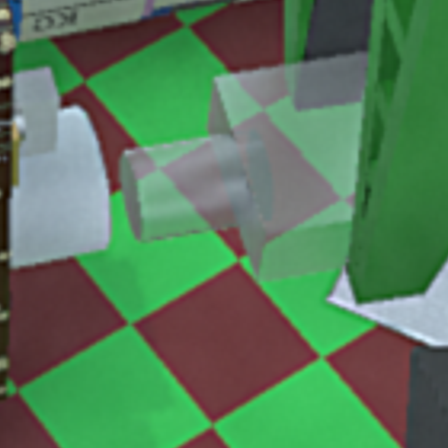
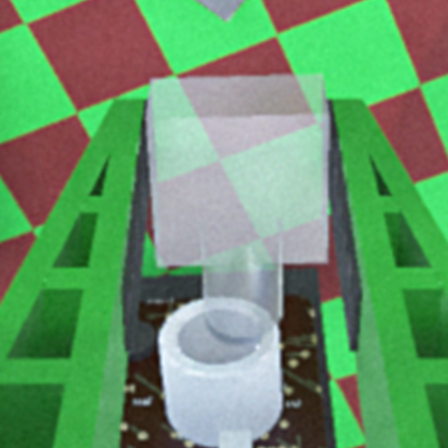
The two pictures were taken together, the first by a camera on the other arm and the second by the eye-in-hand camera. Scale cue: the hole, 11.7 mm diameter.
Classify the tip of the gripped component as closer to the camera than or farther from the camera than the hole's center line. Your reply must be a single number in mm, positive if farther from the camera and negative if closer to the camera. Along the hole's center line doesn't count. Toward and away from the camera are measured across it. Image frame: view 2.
-0.3
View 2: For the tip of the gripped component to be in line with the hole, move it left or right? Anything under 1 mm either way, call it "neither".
left
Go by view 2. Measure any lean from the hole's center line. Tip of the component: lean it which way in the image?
Right
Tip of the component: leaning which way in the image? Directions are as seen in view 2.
Left
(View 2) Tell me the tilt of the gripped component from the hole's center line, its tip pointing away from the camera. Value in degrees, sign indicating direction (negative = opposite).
0
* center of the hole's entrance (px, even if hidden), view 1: [93, 177]
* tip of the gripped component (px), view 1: [130, 197]
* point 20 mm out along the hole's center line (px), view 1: [259, 144]
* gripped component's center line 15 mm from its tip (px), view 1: [257, 175]
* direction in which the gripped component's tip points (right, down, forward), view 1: [-0.98, 0.16, -0.10]
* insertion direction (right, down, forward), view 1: [-0.97, 0.19, -0.12]
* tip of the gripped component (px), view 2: [243, 313]
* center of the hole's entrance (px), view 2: [218, 333]
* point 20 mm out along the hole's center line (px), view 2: [208, 216]
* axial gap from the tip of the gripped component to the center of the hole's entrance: 3.5 mm
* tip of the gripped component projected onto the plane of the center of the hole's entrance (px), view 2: [245, 332]
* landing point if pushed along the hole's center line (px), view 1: [101, 203]
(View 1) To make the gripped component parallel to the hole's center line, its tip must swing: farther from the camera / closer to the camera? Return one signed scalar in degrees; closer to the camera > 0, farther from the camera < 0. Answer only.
1
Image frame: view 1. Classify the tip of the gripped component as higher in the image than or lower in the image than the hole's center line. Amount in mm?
3.1 mm lower
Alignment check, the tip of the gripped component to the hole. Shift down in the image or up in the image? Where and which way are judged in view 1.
up
